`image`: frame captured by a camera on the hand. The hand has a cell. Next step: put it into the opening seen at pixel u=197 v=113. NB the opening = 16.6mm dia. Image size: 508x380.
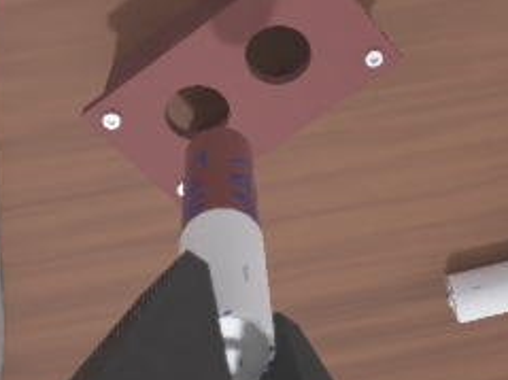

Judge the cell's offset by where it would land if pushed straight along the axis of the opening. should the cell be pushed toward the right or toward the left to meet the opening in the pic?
toward the left

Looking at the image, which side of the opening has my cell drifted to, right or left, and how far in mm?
Right, 5.3 mm

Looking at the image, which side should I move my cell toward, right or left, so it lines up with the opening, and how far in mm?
Left, 5.3 mm

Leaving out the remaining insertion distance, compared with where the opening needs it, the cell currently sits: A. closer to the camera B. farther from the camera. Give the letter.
A

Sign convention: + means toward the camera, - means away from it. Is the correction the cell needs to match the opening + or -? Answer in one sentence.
The correction is -.

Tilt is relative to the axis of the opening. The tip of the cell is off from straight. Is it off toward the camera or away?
away
